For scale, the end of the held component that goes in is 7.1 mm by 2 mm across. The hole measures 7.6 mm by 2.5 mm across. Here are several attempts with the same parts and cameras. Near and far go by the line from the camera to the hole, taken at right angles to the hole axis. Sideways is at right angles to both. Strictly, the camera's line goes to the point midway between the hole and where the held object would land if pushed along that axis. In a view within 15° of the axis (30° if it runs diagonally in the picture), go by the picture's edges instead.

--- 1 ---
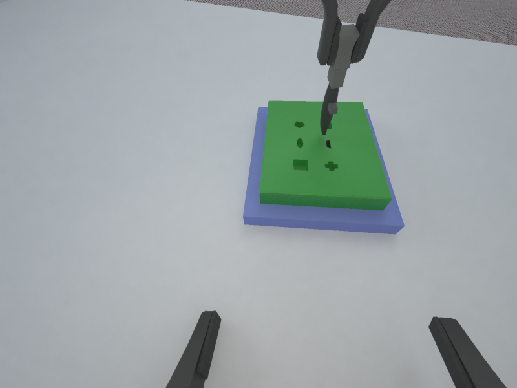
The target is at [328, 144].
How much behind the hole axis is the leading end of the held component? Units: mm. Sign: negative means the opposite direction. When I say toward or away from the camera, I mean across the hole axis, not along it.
6.1
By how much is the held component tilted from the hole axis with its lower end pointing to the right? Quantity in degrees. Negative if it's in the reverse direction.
1

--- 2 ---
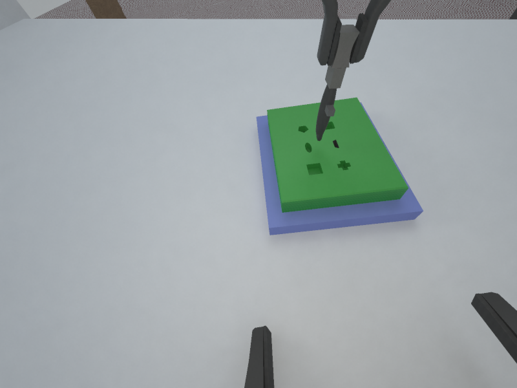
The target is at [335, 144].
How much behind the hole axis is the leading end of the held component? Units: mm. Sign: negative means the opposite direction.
-4.8
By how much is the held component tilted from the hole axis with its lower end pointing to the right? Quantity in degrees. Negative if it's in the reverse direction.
-4

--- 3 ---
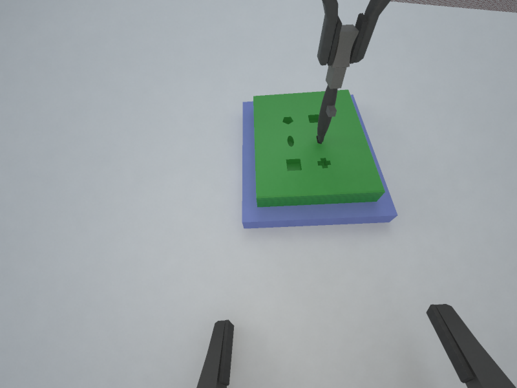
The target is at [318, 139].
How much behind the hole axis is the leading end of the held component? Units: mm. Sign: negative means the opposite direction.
-1.4

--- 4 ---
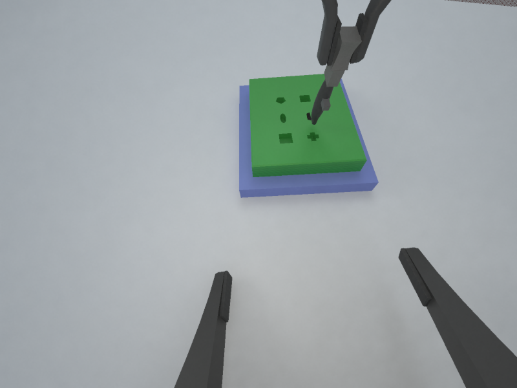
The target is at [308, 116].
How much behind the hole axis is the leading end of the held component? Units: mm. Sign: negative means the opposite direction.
-7.7
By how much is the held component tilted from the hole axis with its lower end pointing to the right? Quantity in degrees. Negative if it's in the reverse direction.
-7

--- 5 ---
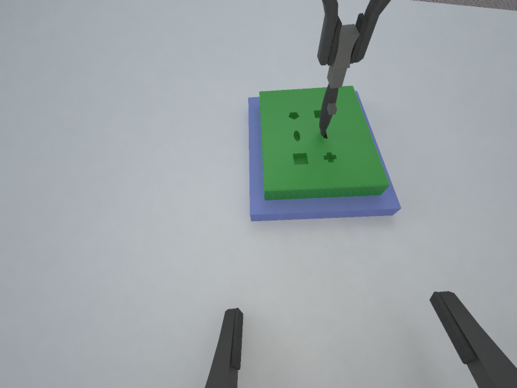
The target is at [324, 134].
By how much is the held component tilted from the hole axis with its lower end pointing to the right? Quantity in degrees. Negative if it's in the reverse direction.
2

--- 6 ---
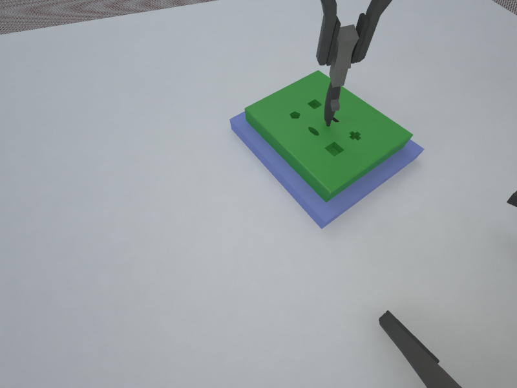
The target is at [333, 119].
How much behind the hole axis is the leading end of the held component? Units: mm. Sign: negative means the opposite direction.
-5.9
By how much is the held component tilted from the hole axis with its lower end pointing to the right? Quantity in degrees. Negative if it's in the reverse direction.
3

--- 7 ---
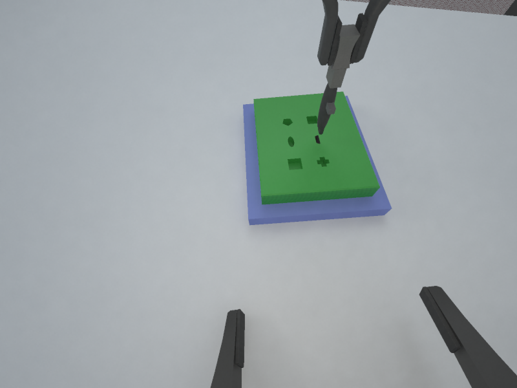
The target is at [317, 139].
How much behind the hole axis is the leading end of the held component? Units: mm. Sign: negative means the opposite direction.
0.0
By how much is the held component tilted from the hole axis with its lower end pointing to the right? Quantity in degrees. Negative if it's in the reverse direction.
0

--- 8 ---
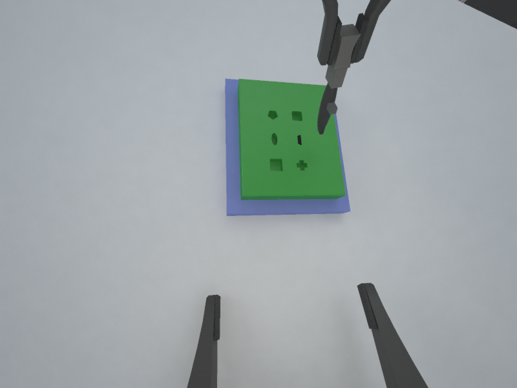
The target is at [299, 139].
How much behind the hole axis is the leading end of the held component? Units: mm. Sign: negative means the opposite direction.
5.6
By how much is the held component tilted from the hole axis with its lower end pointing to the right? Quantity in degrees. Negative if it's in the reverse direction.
19
